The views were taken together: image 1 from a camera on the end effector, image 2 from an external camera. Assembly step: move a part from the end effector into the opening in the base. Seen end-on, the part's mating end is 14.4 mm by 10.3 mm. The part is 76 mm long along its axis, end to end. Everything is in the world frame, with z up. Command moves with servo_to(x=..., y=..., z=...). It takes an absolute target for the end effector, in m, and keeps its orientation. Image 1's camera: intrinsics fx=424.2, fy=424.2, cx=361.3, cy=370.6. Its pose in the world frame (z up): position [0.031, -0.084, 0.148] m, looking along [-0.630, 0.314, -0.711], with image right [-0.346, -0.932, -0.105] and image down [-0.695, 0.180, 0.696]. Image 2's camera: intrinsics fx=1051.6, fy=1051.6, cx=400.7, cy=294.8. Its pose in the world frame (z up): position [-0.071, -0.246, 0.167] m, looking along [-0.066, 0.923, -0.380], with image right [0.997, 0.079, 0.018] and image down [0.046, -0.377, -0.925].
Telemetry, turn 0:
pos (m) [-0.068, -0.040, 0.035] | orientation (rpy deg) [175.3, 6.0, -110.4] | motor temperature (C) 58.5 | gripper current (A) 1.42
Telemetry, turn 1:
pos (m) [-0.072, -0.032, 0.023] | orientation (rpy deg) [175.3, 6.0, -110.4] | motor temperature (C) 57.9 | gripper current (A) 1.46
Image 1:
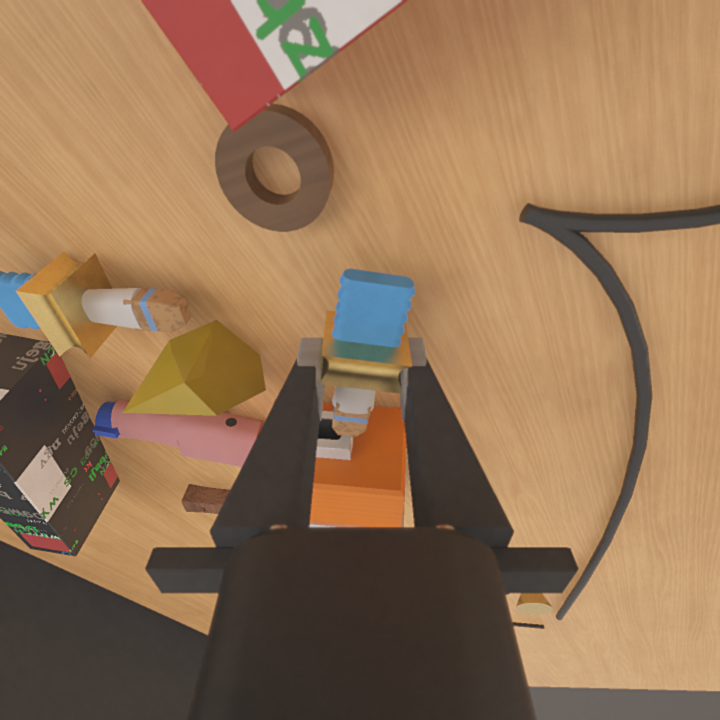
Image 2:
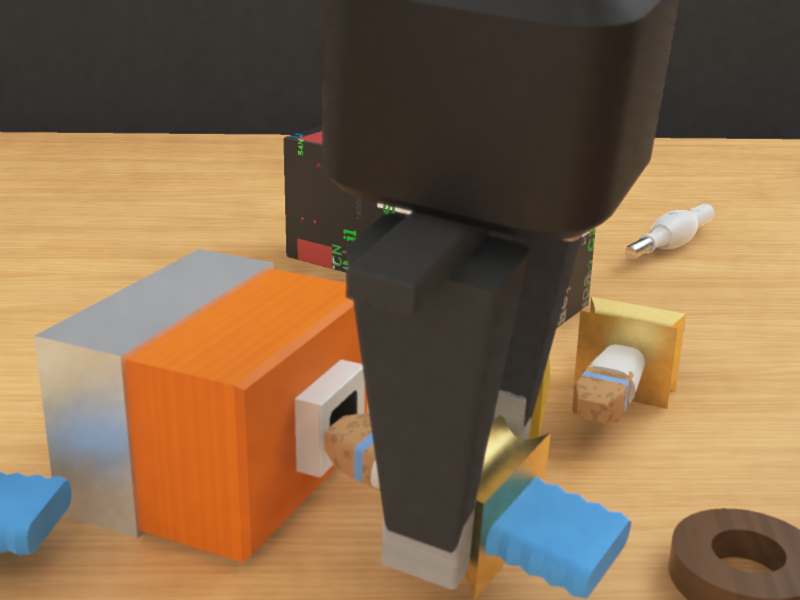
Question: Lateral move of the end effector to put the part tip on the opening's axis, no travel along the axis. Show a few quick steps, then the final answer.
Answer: Now at [-0.072, -0.032, 0.023]
Move by [0.004, 0.010, -0.002]
x: -0.072 + 0.004 = -0.068
y: -0.032 + 0.010 = -0.022
z: 0.023 - 0.002 = 0.021
Final answer: servo_to(x=-0.068, y=-0.022, z=0.021)

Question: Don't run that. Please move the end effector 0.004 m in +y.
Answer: servo_to(x=-0.072, y=-0.028, z=0.023)
